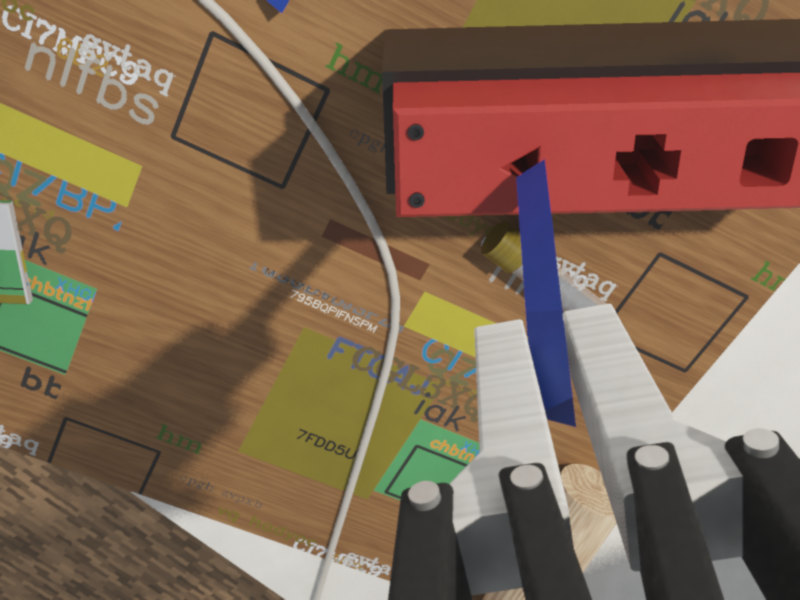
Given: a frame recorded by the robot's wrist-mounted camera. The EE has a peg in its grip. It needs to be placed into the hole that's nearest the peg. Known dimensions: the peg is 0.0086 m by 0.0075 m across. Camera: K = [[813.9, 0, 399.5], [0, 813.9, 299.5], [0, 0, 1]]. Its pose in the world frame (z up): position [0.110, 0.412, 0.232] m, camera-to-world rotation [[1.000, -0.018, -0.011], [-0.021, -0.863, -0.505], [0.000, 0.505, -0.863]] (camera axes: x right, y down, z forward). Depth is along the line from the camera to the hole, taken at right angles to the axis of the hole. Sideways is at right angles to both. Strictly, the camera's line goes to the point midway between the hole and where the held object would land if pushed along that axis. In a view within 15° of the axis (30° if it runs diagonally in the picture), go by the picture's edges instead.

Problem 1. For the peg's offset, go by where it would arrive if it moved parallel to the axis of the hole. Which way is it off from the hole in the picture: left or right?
Right
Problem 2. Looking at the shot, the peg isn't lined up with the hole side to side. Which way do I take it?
Left
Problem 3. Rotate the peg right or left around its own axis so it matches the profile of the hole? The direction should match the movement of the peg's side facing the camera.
right
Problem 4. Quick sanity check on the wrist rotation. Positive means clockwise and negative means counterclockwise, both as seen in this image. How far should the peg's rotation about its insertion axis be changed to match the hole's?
11°
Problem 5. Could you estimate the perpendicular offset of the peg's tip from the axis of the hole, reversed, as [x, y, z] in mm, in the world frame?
[-2.1, 0.0, 0.0]
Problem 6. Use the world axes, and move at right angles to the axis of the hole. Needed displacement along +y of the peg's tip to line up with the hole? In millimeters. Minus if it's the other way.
0.0
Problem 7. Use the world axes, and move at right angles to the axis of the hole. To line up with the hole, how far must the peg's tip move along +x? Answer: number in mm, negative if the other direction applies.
-2.1
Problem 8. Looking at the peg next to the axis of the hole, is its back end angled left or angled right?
left
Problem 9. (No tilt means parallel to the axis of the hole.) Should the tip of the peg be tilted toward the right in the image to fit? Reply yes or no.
no
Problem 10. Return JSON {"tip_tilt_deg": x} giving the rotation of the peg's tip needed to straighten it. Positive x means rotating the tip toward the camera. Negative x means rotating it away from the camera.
{"tip_tilt_deg": -11}
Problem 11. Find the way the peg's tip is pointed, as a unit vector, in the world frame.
[0.07, 0.22, -0.97]
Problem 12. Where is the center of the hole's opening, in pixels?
(525,168)
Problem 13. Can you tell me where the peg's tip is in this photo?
(536,174)
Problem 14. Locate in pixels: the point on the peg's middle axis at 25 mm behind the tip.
(542,238)
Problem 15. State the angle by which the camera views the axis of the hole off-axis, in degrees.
23°
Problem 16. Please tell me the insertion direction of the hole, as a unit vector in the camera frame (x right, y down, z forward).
[0.00, -0.51, 0.86]
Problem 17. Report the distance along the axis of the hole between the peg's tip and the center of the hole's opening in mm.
4.6 mm
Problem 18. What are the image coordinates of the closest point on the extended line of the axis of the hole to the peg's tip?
(528,175)
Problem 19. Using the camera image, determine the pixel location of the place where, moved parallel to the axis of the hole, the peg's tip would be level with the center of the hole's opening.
(533,168)
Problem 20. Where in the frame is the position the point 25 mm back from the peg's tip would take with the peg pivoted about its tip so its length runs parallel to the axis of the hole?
(552,216)
